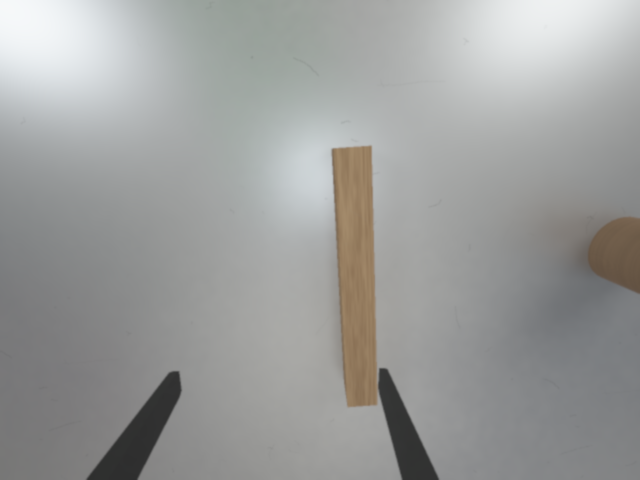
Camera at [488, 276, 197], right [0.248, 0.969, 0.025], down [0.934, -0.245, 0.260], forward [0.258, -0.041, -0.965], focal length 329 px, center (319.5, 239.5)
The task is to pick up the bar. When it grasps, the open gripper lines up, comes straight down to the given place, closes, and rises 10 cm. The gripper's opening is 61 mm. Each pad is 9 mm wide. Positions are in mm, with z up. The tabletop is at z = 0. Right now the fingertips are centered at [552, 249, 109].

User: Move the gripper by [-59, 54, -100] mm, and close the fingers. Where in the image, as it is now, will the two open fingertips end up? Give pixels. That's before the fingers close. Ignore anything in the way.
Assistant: [305, 145] and [416, 145]

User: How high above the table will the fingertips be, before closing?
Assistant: 9 mm

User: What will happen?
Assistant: It's held firmly, and lifts cleanly.
